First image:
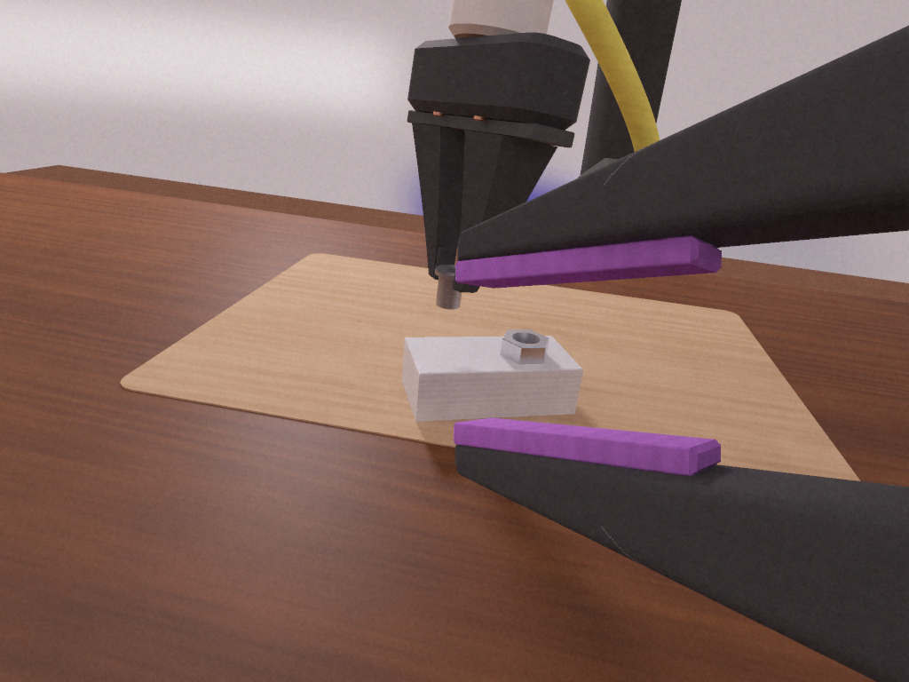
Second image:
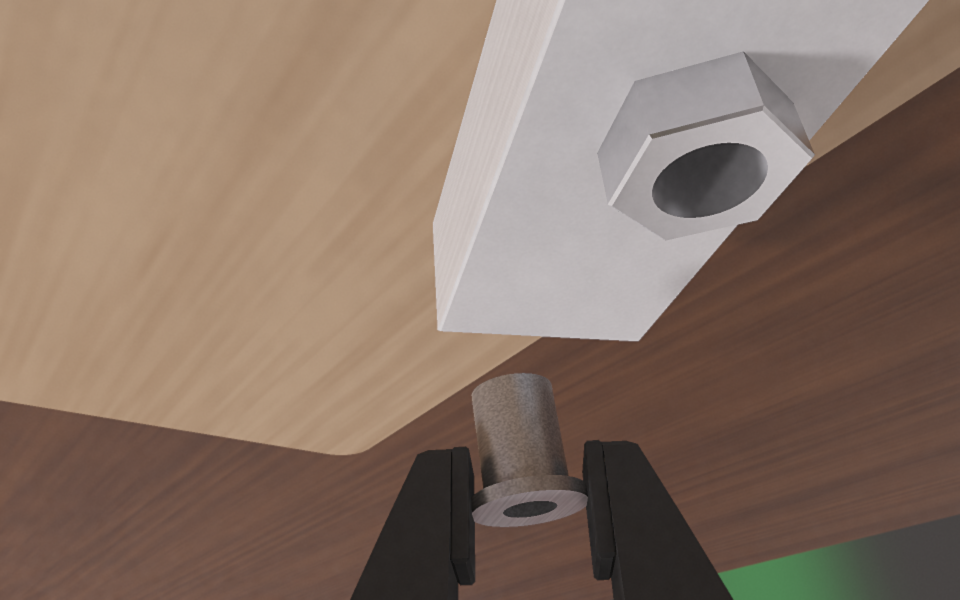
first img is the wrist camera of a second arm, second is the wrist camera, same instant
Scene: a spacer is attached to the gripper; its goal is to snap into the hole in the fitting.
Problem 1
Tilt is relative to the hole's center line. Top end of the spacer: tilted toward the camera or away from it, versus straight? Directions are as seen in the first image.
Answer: Toward
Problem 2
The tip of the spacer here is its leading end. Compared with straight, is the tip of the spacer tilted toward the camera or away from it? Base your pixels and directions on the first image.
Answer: The tip is tilted 2° away from the camera.
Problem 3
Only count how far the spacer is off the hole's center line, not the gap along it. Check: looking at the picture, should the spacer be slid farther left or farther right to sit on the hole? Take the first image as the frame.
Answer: Farther right
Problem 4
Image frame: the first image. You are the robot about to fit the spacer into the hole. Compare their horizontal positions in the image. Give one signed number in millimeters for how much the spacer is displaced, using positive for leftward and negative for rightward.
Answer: +40.1 mm
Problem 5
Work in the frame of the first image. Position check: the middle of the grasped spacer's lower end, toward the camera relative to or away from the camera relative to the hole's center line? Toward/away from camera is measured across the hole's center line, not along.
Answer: Away
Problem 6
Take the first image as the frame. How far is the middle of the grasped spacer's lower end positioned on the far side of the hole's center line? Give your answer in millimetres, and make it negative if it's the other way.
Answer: 3.0
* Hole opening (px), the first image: (526, 338)
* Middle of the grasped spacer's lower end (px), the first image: (447, 304)
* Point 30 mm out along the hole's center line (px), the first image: (535, 279)
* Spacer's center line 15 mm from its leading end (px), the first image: (451, 275)
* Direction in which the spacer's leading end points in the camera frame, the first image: [-0.12, 0.89, 0.44]
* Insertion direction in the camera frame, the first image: [-0.09, 0.91, 0.40]
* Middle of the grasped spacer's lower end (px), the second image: (511, 391)
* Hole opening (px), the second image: (709, 182)
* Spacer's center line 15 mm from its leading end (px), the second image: (527, 489)
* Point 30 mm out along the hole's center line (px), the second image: (779, 412)
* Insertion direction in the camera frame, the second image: [-0.07, -0.85, 0.52]
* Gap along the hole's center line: 11.4 mm
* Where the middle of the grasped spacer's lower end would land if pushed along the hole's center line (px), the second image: (505, 325)
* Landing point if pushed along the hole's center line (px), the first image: (445, 325)
